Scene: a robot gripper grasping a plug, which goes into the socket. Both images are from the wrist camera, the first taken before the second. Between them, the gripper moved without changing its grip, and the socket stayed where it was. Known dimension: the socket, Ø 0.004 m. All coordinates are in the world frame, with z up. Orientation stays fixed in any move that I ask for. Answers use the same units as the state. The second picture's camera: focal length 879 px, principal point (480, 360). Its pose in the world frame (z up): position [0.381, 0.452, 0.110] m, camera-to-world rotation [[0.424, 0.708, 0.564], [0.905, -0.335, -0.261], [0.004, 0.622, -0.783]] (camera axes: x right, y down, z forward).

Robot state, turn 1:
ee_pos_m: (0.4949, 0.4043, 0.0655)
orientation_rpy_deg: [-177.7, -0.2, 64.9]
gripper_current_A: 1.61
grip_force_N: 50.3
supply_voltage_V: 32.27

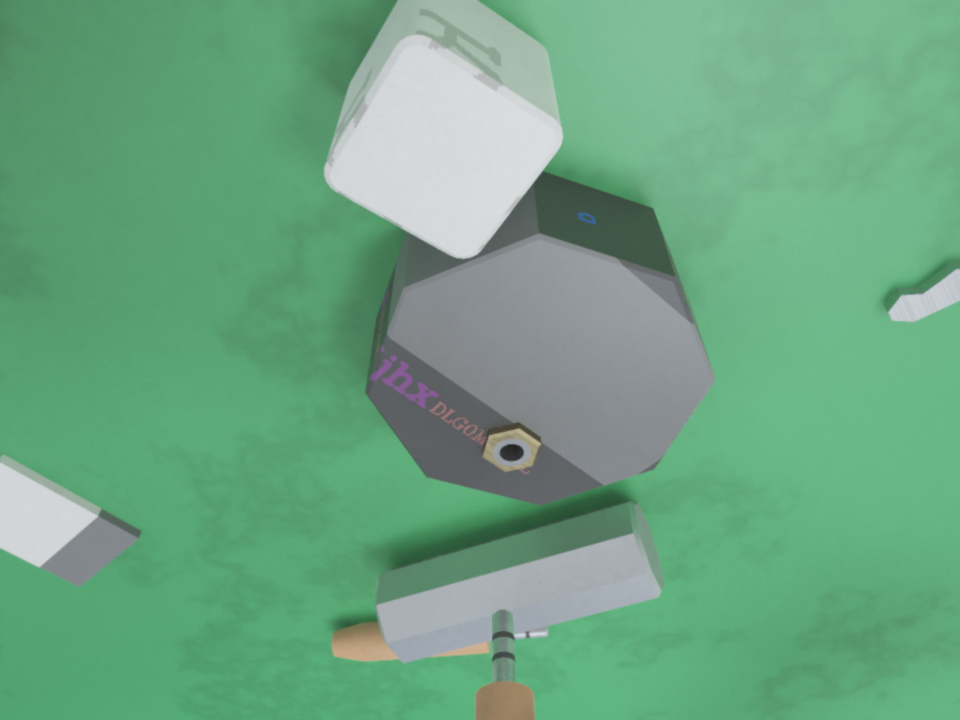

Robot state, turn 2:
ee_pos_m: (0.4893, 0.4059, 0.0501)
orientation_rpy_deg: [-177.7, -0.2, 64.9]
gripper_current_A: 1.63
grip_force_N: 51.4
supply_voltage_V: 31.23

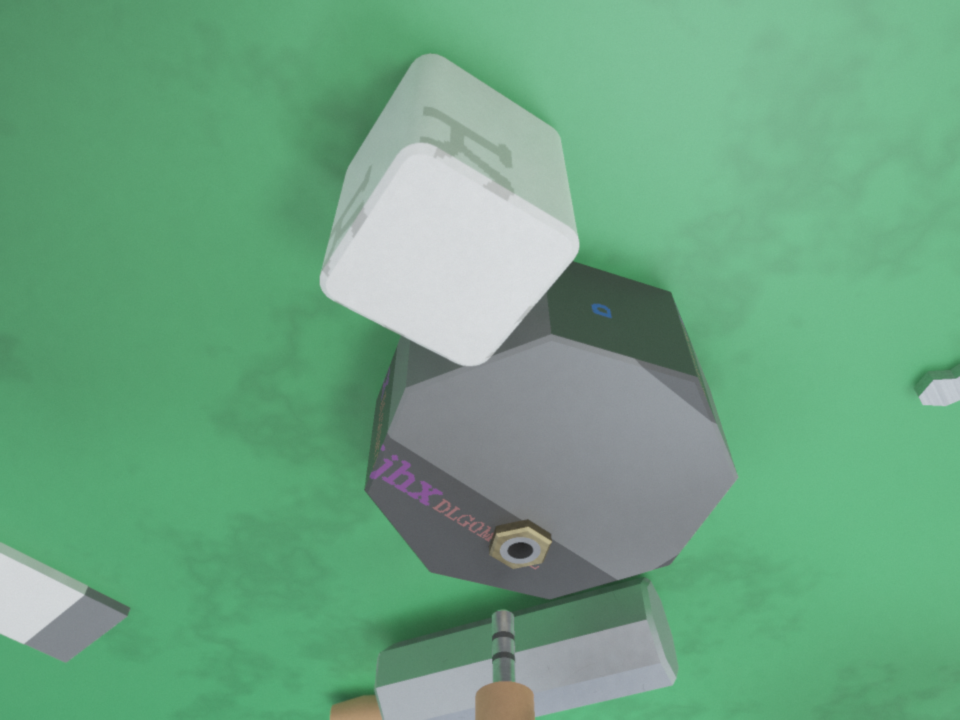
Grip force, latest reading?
51.4 N
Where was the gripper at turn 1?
(0.4949, 0.4043, 0.0655)
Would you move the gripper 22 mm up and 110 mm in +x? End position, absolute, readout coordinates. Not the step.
(0.5993, 0.4059, 0.0721)
